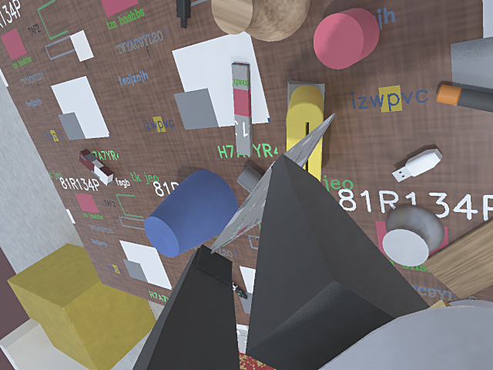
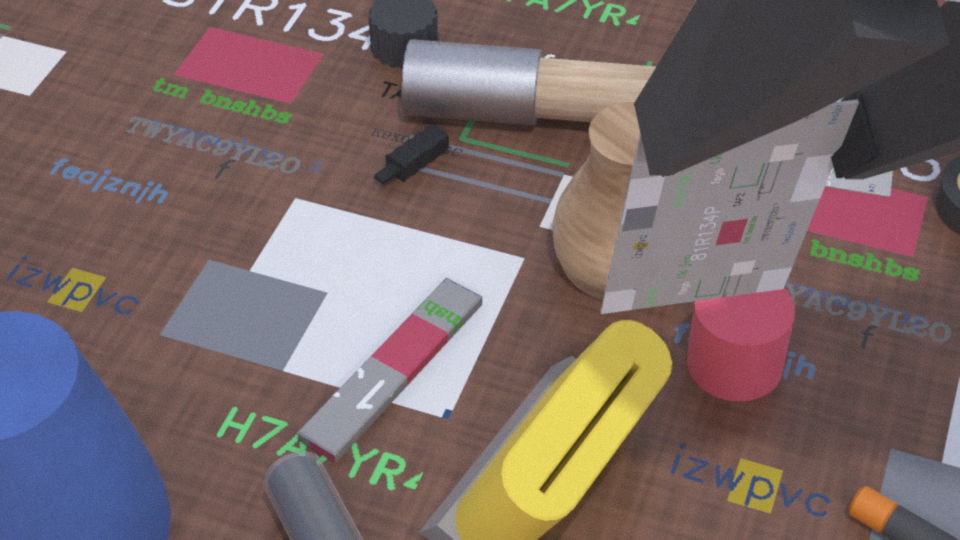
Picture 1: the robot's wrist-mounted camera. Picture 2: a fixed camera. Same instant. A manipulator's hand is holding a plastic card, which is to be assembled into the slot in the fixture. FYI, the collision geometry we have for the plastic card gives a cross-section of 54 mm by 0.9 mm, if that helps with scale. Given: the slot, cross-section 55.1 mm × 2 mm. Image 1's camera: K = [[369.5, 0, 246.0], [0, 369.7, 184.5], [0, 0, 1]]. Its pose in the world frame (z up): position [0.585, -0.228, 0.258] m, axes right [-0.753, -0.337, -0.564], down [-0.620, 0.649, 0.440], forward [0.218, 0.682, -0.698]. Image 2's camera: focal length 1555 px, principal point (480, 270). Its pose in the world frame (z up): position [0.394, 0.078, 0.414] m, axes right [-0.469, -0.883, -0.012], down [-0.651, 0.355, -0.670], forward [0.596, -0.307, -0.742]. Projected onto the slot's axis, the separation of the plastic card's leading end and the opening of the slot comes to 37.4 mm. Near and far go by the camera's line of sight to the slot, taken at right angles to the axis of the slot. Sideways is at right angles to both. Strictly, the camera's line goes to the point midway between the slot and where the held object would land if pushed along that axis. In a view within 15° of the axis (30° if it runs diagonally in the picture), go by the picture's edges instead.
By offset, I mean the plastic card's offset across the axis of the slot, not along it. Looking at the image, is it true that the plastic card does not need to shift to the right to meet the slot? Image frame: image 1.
No

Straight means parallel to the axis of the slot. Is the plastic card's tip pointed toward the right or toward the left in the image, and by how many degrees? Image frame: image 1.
Toward the right, 16°

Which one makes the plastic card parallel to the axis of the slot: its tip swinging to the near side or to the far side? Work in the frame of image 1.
far side

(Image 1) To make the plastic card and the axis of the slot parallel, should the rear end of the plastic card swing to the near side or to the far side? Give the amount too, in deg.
near side, 8°

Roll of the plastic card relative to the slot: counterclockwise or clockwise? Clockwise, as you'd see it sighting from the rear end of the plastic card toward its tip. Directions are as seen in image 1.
clockwise

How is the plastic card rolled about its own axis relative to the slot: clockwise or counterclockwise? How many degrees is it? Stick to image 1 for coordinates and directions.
clockwise, 44°

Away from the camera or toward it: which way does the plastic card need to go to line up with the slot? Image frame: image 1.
away

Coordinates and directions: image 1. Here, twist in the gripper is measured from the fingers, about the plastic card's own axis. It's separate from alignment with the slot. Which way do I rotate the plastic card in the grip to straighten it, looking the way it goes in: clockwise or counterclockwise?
counterclockwise

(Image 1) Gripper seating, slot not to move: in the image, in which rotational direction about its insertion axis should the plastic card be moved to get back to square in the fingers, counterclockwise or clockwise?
Counterclockwise

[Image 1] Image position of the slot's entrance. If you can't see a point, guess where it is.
(306, 159)

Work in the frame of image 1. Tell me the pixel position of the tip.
(301, 140)

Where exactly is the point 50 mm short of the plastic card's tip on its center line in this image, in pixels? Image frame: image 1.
(268, 189)

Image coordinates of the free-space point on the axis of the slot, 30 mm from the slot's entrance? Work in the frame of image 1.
(305, 180)

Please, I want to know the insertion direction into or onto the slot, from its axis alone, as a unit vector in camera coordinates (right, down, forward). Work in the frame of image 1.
[0.17, -0.50, 0.85]

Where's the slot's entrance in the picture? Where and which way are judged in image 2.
(591, 425)

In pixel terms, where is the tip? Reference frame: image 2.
(692, 300)

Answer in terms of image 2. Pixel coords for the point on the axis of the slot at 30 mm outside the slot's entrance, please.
(634, 386)

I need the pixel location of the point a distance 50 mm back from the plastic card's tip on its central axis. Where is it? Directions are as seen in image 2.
(724, 199)

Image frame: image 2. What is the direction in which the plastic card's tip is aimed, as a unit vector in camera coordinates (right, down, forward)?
[-0.05, 0.54, 0.84]

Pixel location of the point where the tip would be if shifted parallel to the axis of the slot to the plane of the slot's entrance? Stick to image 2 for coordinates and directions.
(637, 352)

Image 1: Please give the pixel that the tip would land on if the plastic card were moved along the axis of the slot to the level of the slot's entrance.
(304, 118)
